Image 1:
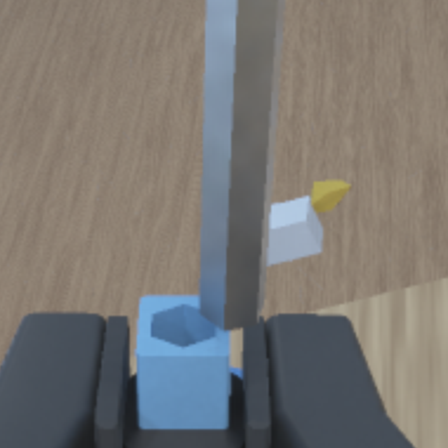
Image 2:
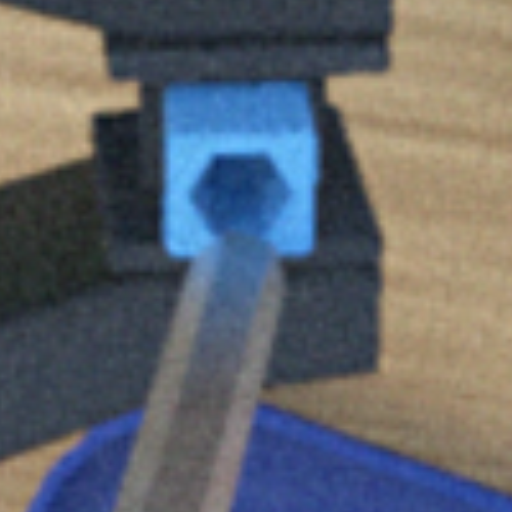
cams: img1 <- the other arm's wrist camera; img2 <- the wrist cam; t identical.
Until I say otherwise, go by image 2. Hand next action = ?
Tilt the held workpiece's tail end 10° to the right, pivoting on its tip. Twist it 15° anticlockwise, as seen from its tail end. Move the held workpiece 4.3 mm toward the viewer. Then guide it straight in.
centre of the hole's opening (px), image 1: (183, 325)
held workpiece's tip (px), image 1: (231, 310)
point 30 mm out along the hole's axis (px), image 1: (181, 15)
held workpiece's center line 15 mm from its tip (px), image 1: (237, 182)
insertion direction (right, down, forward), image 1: [0.00, 0.84, 0.55]
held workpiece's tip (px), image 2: (240, 268)
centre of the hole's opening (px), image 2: (240, 195)
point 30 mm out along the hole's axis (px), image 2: (265, 426)
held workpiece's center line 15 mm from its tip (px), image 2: (208, 383)
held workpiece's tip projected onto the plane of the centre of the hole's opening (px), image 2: (239, 257)
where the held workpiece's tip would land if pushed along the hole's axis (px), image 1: (231, 325)
